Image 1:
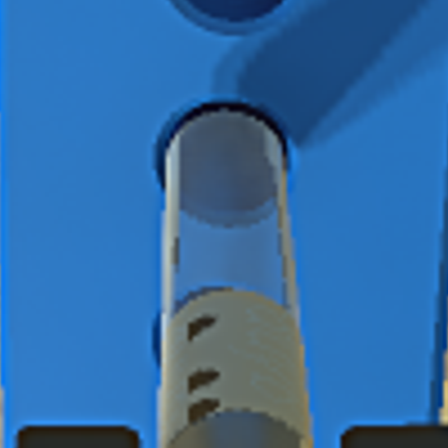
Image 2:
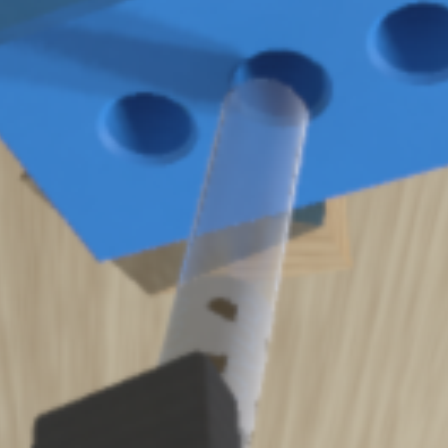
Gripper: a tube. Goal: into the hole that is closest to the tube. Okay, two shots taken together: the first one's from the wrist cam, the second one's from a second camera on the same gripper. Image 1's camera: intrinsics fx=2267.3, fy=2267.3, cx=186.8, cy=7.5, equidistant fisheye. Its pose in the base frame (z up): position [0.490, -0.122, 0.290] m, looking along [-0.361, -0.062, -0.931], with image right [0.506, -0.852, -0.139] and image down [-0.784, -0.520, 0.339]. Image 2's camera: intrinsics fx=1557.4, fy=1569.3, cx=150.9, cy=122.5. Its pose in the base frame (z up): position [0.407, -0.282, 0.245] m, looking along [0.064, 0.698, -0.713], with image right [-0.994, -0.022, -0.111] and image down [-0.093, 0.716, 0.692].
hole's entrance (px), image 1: (226, 161)
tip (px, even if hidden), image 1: (225, 161)
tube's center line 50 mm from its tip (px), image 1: (235, 437)
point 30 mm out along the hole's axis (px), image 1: (181, 307)
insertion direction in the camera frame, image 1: [0.14, -0.34, 0.93]
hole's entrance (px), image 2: (279, 88)
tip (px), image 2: (265, 110)
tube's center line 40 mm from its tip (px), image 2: (218, 331)
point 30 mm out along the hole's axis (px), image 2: (266, 266)
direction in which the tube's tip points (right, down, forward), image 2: [0.18, -0.60, 0.78]
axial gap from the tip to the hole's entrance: 4 mm
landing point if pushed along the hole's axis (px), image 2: (267, 91)
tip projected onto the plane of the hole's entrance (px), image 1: (230, 145)
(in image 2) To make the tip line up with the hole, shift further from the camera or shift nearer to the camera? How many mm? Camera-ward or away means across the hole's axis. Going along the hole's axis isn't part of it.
nearer, 1 mm
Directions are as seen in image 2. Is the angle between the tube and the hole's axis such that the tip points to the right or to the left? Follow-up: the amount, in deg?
right, 4°
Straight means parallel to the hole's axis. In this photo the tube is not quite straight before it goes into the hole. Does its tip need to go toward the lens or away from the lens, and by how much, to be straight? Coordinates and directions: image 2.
Toward the lens, 7°
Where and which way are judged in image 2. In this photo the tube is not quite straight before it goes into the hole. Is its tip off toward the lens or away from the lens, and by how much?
Away from the lens, 7°
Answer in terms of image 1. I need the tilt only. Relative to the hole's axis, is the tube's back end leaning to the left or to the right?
right
